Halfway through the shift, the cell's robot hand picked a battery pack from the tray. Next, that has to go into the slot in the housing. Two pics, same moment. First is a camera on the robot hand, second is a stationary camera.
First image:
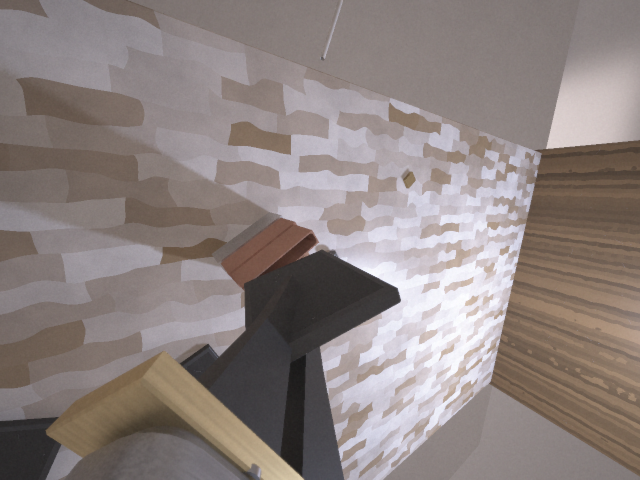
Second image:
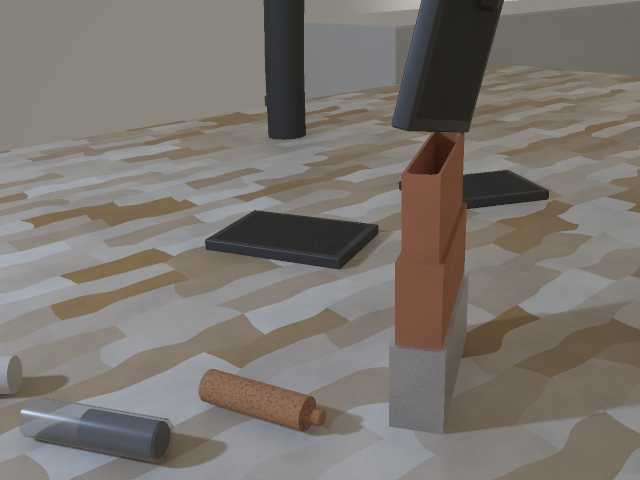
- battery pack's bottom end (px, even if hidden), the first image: [286, 269]
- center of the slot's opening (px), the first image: [283, 263]
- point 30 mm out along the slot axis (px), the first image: [300, 274]
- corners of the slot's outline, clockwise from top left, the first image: [243, 288], [311, 231], [317, 242], [252, 297]
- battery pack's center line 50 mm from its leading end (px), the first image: [301, 290]
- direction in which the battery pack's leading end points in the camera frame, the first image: [-0.31, -0.13, 0.94]
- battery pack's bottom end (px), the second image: [433, 130]
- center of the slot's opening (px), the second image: [436, 150]
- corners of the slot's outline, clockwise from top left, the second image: [435, 131], [461, 132], [437, 175], [405, 173]
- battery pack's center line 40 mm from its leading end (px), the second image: [459, 27]
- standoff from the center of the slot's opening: 8 mm
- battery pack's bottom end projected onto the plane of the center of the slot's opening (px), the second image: [432, 149]
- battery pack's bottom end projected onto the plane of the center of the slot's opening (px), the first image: [282, 266]
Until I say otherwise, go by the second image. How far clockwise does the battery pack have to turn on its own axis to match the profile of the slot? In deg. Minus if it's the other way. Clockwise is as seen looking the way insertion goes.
-14
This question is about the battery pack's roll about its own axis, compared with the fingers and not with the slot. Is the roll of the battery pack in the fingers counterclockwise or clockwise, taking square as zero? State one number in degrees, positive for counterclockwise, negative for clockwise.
-14
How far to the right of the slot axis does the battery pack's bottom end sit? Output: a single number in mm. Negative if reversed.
-1
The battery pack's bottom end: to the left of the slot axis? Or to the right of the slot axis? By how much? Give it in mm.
left, 1 mm
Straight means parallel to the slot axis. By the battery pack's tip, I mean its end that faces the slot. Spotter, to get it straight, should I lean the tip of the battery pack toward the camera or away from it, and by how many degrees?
Away from the camera, 8°
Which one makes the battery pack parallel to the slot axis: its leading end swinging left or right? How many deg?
right, 13 deg
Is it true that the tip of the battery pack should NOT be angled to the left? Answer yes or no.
yes
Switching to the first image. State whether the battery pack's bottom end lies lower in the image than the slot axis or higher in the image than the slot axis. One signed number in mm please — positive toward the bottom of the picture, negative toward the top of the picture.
3
